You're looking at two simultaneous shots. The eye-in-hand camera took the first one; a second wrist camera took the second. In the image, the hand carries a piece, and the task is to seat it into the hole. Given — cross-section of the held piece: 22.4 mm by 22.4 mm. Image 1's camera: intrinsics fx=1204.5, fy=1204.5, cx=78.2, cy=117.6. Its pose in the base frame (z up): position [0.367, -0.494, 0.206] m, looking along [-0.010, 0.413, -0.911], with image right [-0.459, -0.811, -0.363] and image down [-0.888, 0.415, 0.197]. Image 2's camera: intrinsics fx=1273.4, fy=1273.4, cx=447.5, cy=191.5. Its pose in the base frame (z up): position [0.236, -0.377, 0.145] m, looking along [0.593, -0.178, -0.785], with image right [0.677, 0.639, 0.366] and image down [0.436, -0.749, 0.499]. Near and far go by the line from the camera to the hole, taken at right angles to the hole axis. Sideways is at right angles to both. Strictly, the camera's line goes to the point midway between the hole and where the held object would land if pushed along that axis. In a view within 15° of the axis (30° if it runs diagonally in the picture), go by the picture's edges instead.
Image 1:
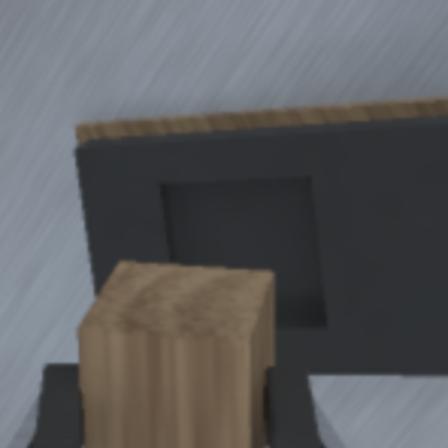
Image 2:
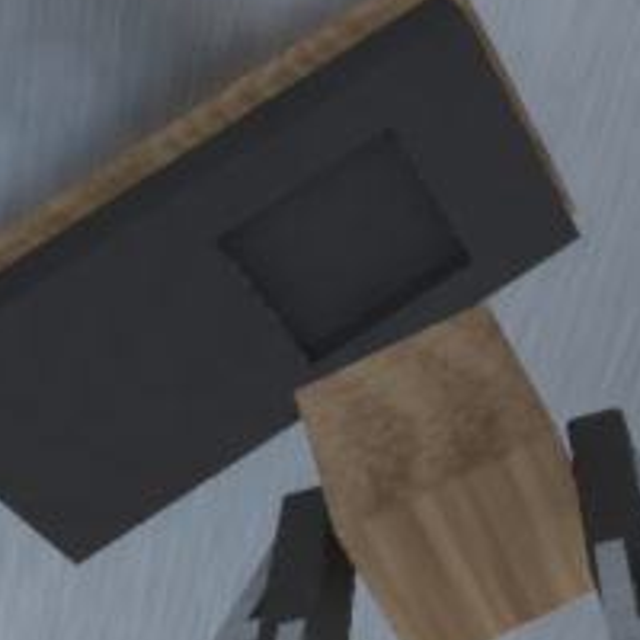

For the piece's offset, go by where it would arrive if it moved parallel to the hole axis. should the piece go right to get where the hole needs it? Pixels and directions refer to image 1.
no
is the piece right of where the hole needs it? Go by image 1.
yes
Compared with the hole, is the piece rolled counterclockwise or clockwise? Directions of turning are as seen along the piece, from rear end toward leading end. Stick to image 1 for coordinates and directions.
clockwise
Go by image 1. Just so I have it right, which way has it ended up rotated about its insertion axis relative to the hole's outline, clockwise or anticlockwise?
Clockwise
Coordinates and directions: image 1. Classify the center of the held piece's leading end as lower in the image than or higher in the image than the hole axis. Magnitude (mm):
1.4 mm lower
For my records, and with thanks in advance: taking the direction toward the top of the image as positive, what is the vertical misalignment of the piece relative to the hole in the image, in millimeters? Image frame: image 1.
-1.4 mm
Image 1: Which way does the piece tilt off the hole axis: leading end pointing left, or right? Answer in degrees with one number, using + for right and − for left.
-4
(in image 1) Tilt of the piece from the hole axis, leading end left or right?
left
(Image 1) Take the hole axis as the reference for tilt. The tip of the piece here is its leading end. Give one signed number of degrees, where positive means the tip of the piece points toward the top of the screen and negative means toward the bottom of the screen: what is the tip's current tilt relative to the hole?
5
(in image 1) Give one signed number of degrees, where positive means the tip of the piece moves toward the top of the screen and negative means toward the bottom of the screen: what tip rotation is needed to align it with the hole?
-5
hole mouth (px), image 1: (242, 255)
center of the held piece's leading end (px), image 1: (198, 336)
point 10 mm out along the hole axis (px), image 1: (227, 273)
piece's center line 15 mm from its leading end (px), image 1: (176, 386)
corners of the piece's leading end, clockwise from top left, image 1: (120, 260), (273, 270), (275, 411), (127, 396)
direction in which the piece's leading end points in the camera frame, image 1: [0.29, -0.29, 0.91]
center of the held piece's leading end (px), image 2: (425, 416)
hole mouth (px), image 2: (349, 252)
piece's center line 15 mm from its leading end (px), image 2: (464, 507)
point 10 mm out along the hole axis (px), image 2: (373, 294)
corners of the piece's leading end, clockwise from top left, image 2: (293, 389), (485, 299), (545, 440), (370, 524)
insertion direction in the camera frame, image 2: [-0.37, -0.50, 0.79]
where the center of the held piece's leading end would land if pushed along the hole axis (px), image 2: (334, 250)
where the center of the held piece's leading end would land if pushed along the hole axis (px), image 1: (252, 264)
